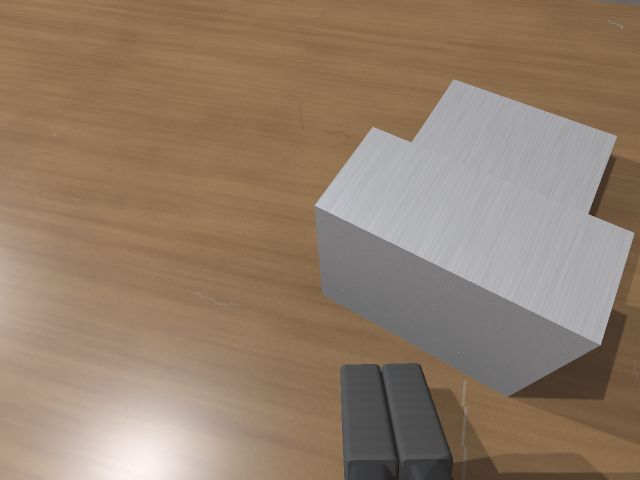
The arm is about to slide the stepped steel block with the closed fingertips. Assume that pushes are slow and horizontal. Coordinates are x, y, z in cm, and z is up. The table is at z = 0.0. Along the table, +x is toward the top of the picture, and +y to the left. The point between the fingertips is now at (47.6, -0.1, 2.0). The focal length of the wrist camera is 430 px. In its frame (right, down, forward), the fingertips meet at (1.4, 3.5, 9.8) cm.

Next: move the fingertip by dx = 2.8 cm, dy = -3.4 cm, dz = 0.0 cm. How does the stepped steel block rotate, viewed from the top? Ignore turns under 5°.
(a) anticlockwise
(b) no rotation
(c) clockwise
a
